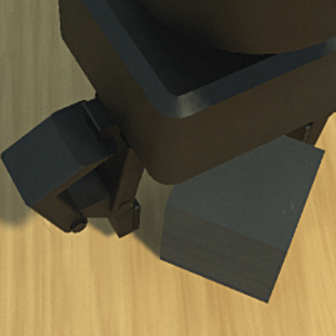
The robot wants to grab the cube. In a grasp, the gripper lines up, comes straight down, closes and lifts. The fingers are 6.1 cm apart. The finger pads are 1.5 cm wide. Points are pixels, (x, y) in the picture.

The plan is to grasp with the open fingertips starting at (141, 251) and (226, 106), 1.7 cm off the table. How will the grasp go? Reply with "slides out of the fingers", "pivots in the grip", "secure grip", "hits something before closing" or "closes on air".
secure grip
